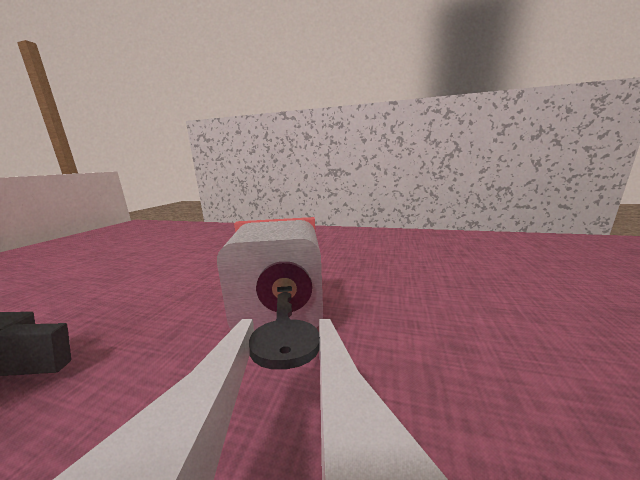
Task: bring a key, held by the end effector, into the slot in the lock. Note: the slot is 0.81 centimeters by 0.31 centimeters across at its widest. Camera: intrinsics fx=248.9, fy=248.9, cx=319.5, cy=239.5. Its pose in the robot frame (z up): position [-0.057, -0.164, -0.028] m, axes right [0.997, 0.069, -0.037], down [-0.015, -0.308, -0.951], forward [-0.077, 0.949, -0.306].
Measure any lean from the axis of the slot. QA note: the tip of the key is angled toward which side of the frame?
Left
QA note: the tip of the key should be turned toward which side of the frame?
Right
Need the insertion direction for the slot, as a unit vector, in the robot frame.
[-0.15, 0.99, 0.00]
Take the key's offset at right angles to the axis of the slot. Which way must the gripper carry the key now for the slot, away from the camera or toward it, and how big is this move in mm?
Toward the camera, 3 mm.
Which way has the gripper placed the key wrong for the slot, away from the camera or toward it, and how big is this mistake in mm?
Away from the camera, 3 mm.
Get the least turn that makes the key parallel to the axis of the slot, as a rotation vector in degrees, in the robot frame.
[6, 1, -3]
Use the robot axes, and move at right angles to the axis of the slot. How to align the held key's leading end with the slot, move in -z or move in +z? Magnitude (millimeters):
+z, 3 mm
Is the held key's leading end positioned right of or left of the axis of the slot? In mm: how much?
right, 1 mm
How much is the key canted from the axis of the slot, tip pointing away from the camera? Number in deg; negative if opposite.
+7
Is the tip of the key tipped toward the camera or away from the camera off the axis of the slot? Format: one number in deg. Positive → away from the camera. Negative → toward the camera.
+7
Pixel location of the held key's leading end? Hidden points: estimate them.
[284, 294]
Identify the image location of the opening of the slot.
[284, 289]
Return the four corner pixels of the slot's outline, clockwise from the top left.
[276, 287], [291, 285], [292, 290], [277, 292]
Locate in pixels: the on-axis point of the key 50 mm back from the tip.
[285, 351]
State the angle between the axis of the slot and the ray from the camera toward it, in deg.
29°
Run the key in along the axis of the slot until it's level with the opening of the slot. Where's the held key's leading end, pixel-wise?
[284, 293]
